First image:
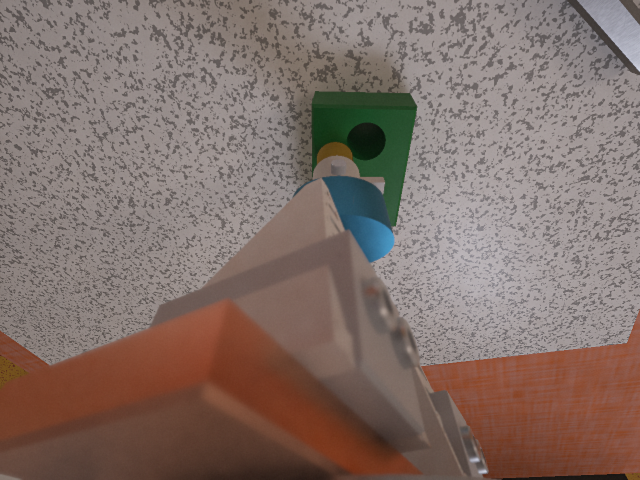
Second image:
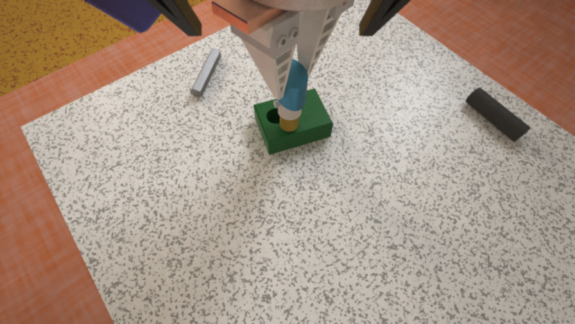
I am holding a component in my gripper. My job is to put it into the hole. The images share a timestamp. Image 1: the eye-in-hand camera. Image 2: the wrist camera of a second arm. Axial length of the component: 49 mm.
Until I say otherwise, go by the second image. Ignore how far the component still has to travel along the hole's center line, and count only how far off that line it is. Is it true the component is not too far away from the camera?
Yes
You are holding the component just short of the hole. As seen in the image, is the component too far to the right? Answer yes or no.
Yes
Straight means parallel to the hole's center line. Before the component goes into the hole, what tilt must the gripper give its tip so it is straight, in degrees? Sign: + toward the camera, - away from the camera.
-4°
